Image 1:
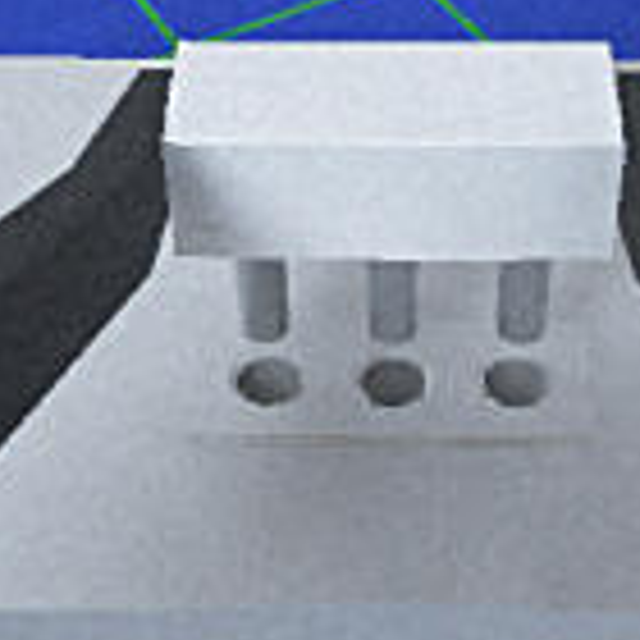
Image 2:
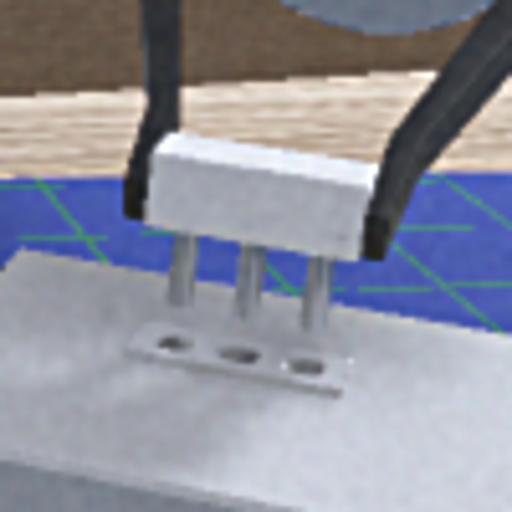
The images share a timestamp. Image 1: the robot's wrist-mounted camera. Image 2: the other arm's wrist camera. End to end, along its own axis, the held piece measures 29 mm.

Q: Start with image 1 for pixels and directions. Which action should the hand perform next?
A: It's lined up and straight, so guide it straight in.
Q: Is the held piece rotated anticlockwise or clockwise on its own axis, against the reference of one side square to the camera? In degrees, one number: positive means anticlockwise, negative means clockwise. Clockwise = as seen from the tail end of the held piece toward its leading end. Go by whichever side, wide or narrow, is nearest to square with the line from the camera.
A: 0
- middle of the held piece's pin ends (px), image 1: (392, 326)
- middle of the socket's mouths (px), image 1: (392, 377)
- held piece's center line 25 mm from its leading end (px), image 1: (393, 126)
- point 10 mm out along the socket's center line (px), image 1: (393, 308)
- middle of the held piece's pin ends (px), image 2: (245, 314)
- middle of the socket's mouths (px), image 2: (239, 354)
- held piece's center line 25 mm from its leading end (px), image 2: (263, 180)
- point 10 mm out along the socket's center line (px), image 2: (246, 302)
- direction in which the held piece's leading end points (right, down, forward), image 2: [-0.07, 0.90, 0.43]
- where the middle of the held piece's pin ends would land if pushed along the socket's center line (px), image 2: (239, 353)
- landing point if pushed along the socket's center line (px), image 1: (392, 378)
